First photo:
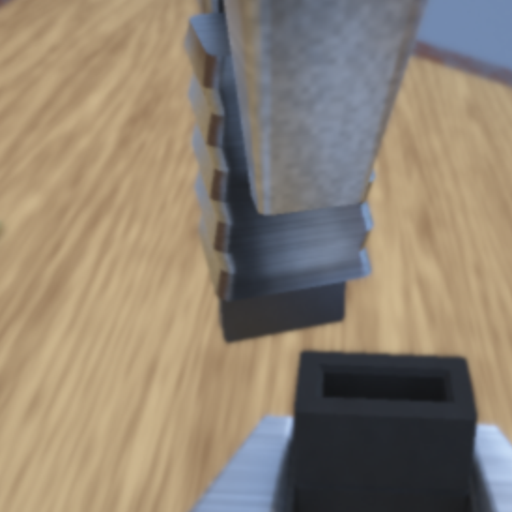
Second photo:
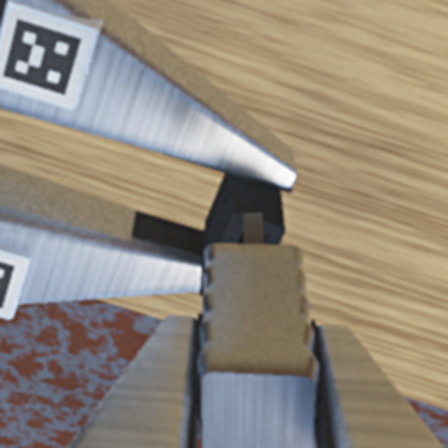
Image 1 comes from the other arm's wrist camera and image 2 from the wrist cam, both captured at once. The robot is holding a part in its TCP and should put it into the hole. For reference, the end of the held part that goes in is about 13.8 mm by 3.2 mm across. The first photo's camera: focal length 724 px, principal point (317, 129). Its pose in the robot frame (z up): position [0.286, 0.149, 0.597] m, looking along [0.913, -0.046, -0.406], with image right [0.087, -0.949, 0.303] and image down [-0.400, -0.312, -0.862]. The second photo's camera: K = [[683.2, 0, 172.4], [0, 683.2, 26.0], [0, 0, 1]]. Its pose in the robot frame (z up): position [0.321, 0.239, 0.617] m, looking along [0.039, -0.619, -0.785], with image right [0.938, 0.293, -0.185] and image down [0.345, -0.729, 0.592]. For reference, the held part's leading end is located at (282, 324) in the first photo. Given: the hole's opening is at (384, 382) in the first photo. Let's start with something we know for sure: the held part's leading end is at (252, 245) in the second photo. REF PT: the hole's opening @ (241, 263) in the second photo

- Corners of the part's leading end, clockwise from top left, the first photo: (222, 326), (334, 305), (342, 322), (226, 344)
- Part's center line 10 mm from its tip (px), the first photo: (280, 248)
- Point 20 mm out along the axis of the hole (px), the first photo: (391, 239)
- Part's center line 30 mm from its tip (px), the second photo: (256, 392)
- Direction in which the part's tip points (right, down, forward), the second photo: [0.09, -0.34, 0.93]
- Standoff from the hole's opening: 9.9 mm
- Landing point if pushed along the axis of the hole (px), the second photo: (251, 211)
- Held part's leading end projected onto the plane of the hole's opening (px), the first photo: (283, 393)

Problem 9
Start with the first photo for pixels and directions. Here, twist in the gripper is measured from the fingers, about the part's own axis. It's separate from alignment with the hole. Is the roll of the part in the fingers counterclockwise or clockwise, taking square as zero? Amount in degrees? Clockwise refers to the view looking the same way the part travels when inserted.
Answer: Counterclockwise, 1 deg

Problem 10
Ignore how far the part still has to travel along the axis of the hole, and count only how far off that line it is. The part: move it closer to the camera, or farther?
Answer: Farther

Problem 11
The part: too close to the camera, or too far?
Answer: Too close

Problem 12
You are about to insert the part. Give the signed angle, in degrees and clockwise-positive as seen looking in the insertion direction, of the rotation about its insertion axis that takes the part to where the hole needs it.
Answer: +20°

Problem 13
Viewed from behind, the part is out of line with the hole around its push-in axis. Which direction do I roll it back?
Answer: Clockwise

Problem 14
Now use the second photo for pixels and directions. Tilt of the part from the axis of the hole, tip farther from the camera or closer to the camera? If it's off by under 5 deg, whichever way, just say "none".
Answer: none
